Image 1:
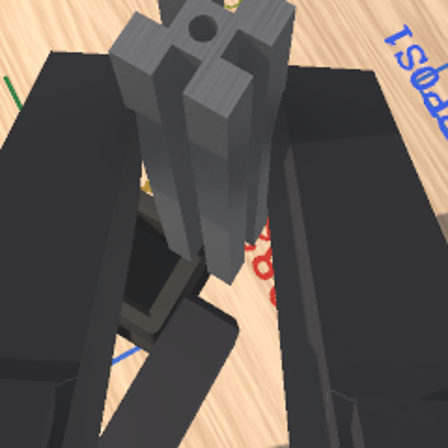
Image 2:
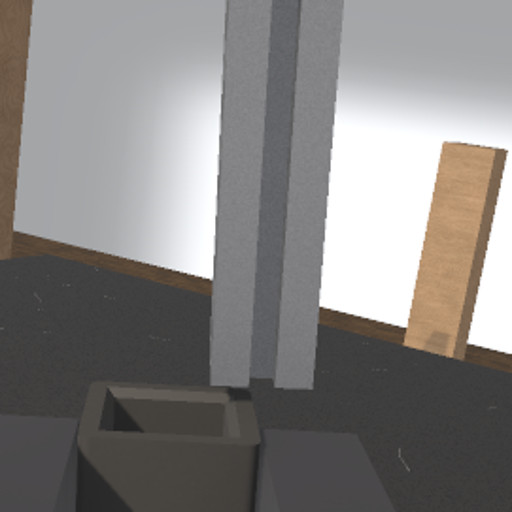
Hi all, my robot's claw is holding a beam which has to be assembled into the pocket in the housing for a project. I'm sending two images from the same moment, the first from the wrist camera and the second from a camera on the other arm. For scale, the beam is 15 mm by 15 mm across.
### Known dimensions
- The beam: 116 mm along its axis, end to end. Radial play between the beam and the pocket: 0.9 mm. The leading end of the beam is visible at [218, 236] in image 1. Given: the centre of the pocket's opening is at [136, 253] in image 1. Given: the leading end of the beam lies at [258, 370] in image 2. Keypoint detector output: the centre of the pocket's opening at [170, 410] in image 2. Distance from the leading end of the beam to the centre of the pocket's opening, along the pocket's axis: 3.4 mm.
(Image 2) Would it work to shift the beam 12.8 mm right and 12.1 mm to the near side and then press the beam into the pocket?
Not yet. That move goes the wrong way. Swing the beam's rear end 2° to the far side, pivoting on its tip. Move the beam 12.8 mm left and 12.1 mm to the near side. Then slide it straight in.
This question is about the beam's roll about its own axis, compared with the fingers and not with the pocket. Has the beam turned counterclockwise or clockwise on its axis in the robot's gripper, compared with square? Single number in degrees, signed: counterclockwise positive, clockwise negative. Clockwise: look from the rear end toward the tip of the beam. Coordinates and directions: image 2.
-28
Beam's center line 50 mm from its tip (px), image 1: [214, 178]
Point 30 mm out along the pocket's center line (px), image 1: [128, 221]
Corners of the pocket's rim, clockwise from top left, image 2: [115, 389], [225, 395], [231, 434], [108, 427]
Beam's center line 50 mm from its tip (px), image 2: [279, 33]
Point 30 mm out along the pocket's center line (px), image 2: [182, 204]
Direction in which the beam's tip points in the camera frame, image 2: [-0.03, 0.95, 0.32]
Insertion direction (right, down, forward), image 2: [-0.06, 0.96, 0.28]
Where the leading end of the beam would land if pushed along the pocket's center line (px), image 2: [256, 391]
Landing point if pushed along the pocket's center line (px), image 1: [217, 239]
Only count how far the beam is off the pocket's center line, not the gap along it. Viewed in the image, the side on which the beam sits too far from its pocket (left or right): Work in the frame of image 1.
Right
